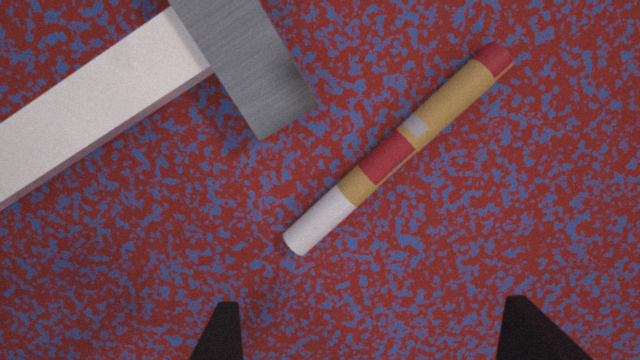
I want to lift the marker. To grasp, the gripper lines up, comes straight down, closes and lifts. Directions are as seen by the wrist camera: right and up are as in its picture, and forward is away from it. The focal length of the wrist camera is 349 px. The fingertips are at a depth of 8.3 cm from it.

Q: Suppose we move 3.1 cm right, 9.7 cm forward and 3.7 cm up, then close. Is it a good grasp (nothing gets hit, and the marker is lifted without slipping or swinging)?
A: No

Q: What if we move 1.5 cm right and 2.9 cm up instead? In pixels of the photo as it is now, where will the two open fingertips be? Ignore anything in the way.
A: (303, 212) and (561, 208)
